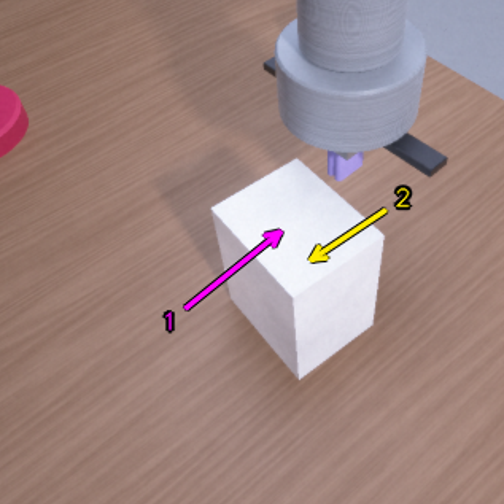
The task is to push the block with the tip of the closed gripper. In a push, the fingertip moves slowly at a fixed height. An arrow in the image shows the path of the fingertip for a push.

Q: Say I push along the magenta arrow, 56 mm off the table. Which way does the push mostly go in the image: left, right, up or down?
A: right

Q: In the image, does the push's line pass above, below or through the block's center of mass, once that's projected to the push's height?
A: Above it

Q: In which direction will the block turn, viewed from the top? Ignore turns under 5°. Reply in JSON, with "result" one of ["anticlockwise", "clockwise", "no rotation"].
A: {"result": "clockwise"}
